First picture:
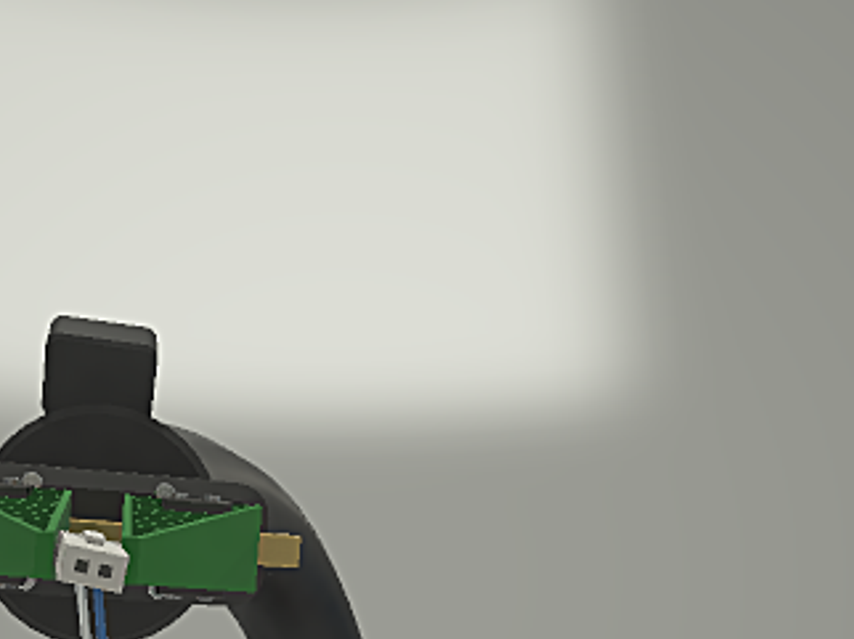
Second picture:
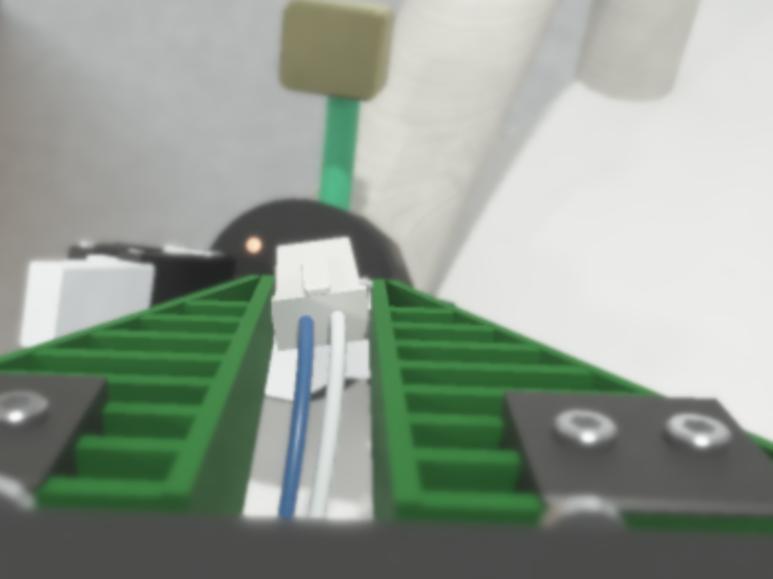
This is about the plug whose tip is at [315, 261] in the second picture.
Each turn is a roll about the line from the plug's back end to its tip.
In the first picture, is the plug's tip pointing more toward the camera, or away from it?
Toward

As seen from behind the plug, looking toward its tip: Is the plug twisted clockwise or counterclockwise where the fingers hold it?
Counterclockwise
